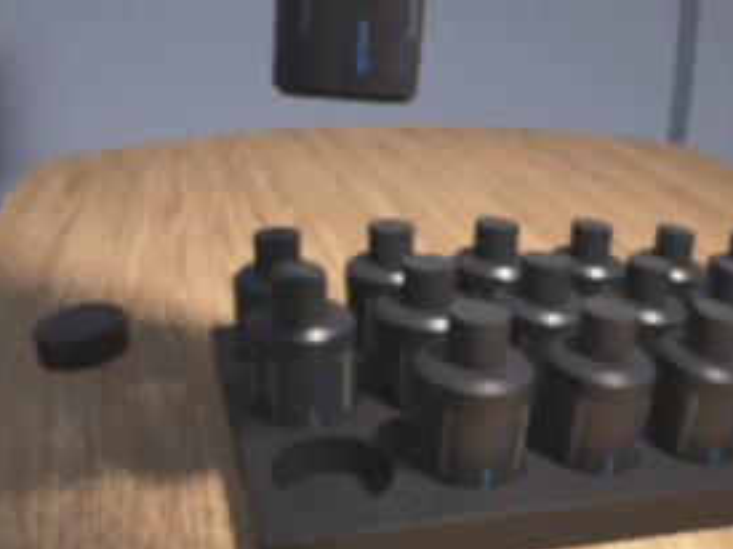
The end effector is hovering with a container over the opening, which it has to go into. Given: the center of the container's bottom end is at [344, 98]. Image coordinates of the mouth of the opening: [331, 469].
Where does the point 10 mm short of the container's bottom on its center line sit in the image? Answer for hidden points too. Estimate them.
[347, 51]

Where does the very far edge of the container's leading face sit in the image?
[342, 95]

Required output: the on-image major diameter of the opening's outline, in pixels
125 px

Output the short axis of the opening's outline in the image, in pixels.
71 px

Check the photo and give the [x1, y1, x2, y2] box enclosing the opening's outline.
[269, 436, 394, 507]

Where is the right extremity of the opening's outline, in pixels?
[394, 469]

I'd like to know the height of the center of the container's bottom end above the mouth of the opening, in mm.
88.2 mm

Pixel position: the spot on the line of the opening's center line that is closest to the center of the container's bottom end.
[321, 103]

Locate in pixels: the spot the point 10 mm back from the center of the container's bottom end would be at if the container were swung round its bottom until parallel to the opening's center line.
[342, 51]

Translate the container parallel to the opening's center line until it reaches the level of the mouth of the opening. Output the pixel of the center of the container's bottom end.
[349, 452]

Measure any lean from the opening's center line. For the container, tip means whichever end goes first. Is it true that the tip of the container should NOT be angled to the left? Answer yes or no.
yes

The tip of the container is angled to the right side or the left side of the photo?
It is angled to the left side.

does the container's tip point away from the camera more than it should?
no

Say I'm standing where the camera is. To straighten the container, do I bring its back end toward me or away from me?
Toward

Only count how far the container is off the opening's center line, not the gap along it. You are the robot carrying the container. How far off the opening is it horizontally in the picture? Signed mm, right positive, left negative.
+4.4 mm

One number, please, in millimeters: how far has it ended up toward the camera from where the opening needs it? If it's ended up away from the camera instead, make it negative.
-7.6 mm

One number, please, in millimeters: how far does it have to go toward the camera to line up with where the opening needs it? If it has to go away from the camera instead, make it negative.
+7.6 mm
